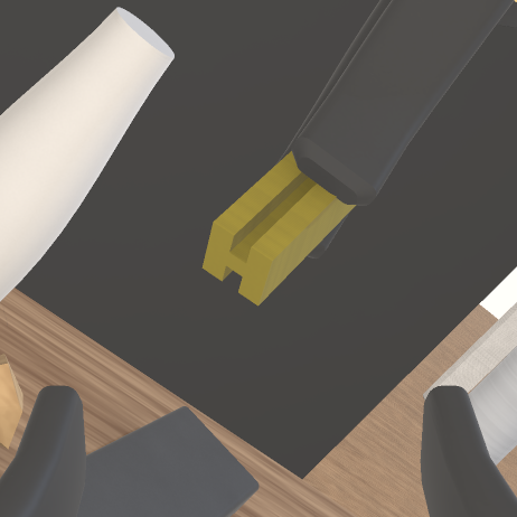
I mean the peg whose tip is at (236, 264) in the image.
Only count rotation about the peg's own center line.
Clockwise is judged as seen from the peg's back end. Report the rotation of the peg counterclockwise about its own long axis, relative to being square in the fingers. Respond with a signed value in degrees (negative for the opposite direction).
-16

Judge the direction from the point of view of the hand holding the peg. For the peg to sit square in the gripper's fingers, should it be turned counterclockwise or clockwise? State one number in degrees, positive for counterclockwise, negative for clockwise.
+16

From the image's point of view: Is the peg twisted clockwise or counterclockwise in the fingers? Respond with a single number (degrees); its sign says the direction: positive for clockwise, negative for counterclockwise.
-16
